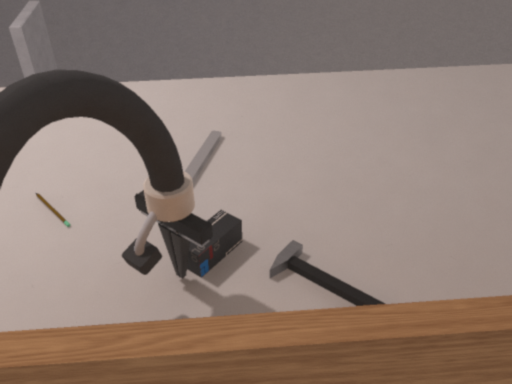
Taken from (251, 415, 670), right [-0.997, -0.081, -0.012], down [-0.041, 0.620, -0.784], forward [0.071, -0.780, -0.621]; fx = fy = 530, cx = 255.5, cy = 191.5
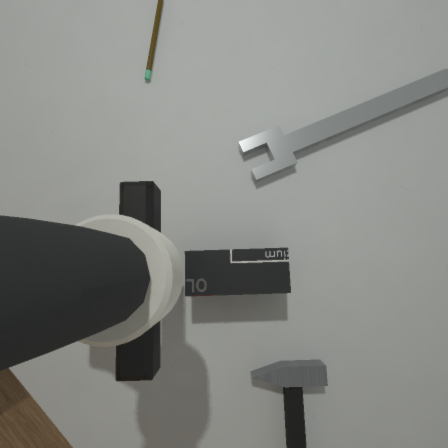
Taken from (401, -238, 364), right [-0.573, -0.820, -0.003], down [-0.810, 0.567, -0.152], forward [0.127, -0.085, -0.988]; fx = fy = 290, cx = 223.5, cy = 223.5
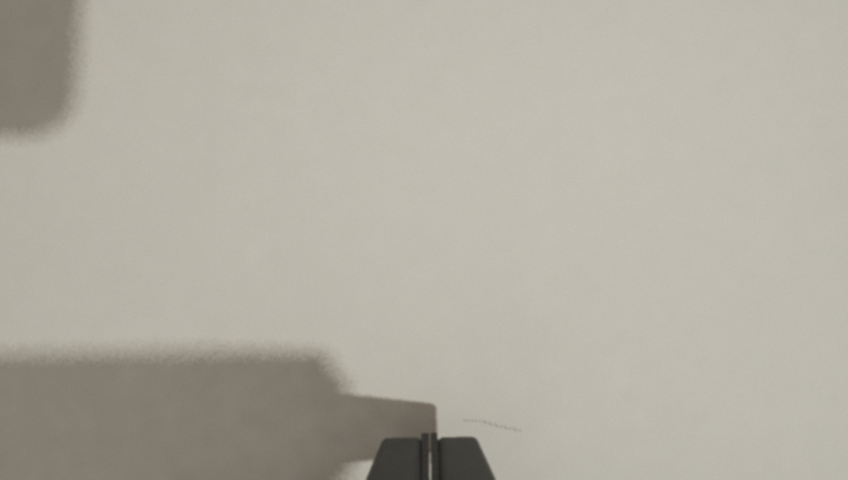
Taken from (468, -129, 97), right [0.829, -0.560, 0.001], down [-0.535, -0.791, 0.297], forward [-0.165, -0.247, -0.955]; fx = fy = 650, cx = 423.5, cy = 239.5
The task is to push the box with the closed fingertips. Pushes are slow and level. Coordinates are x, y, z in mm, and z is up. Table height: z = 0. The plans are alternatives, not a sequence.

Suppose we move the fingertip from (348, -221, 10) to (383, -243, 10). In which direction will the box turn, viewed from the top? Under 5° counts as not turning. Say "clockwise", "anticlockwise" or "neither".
neither

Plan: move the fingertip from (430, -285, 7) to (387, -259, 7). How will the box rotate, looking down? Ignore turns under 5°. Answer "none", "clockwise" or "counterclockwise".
clockwise

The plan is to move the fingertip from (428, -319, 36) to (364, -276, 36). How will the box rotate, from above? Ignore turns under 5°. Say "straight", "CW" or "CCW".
CW

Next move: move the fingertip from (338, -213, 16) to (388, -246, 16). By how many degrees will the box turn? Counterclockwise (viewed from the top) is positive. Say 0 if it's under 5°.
0

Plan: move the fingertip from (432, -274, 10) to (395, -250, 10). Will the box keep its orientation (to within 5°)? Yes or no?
Yes

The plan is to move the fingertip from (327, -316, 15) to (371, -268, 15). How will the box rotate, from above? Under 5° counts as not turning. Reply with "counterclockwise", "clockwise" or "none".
none

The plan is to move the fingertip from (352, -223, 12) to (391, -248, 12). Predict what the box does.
It slides along with almost no turn.

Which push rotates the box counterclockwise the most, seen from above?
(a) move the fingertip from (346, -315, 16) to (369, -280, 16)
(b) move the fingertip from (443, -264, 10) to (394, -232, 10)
(b)
